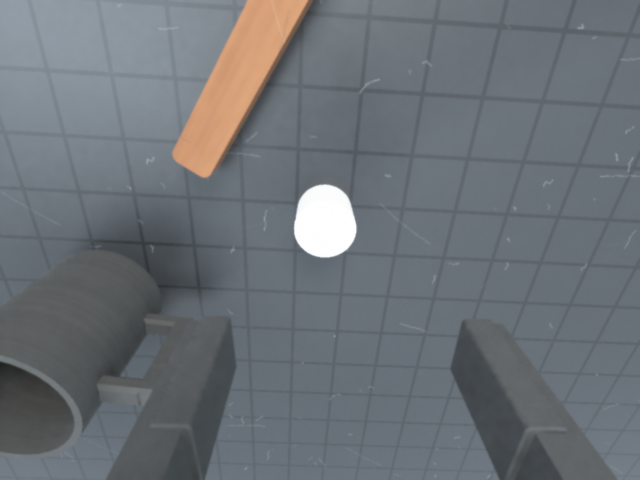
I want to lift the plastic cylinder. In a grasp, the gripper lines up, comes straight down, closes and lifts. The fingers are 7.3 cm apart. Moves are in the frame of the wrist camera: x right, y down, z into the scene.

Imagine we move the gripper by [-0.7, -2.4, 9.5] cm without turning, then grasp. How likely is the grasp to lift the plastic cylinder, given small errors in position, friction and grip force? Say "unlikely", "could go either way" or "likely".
unlikely
